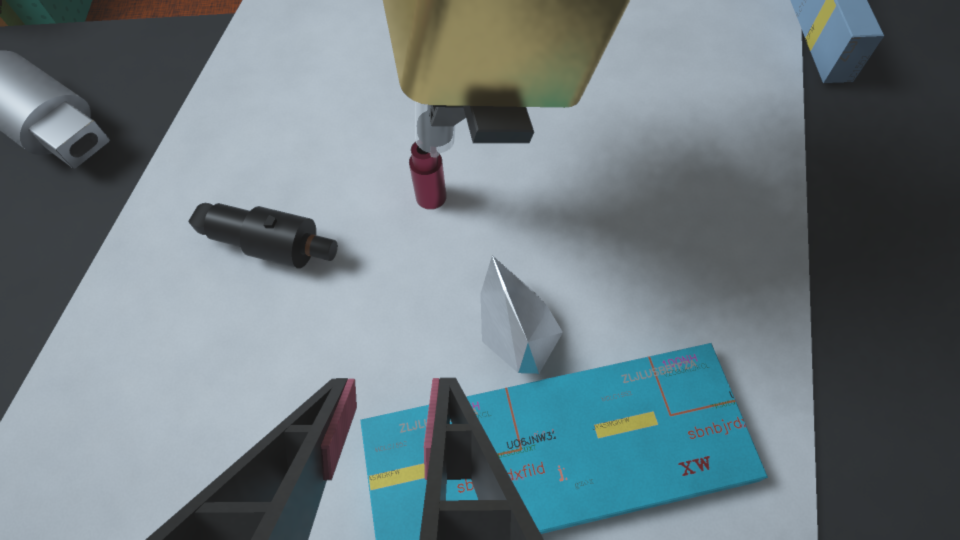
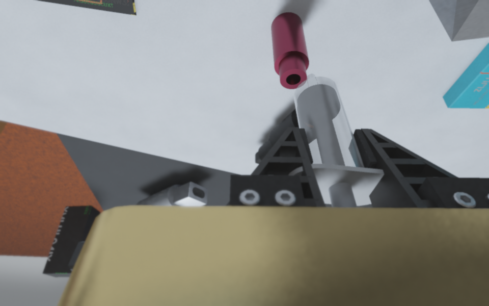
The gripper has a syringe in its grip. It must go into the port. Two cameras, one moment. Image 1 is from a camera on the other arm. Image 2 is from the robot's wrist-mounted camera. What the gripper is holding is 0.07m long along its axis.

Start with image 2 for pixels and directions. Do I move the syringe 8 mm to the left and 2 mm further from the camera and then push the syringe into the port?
Not yet. Swing the syringe's rear end 2° to the left and 6° further from the camera, pivoting on its tip. Then make that move, and push it straight in.
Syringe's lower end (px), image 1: (434, 154)
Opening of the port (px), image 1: (423, 149)
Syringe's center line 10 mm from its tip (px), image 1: (434, 139)
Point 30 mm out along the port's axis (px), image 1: (416, 103)
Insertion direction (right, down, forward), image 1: [0.02, 0.47, 0.88]
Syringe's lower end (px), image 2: (311, 77)
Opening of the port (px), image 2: (293, 79)
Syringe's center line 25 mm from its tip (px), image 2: (321, 118)
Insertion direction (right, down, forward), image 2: [0.00, -0.84, 0.54]
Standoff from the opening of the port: 3 mm
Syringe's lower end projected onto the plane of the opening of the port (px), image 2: (310, 72)
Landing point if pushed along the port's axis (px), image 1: (434, 158)
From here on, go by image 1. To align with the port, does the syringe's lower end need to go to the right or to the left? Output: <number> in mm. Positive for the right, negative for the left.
-5
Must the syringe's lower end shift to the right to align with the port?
No
